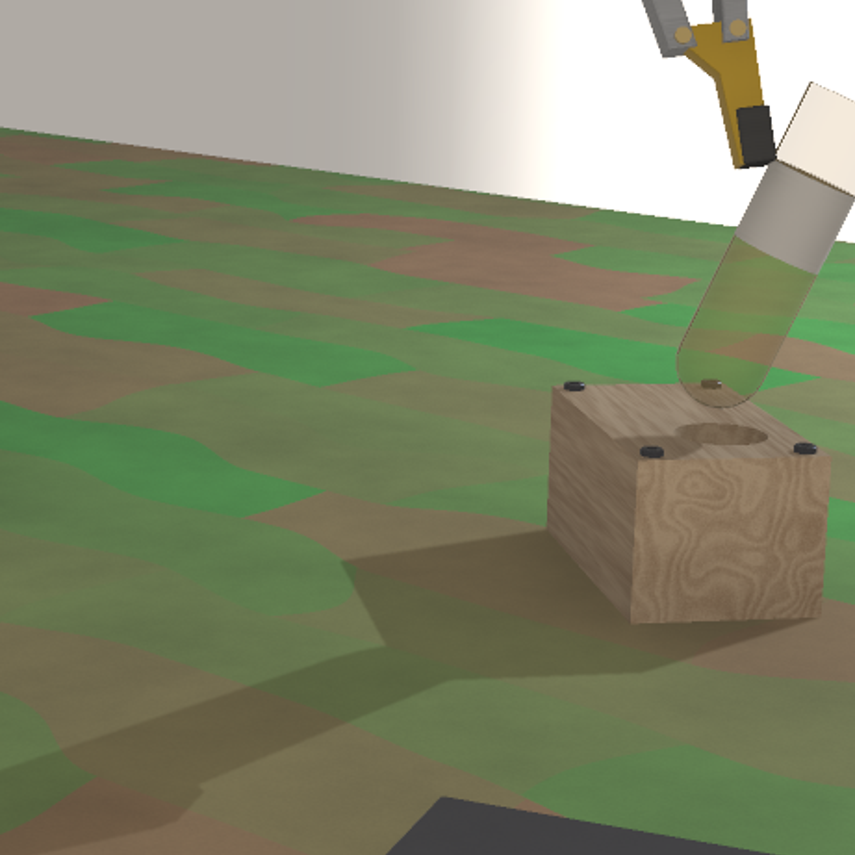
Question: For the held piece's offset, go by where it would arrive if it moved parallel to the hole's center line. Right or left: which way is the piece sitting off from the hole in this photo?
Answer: left
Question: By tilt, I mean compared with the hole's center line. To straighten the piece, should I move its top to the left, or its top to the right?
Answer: Top to the left
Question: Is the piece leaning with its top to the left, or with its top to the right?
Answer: Top to the right
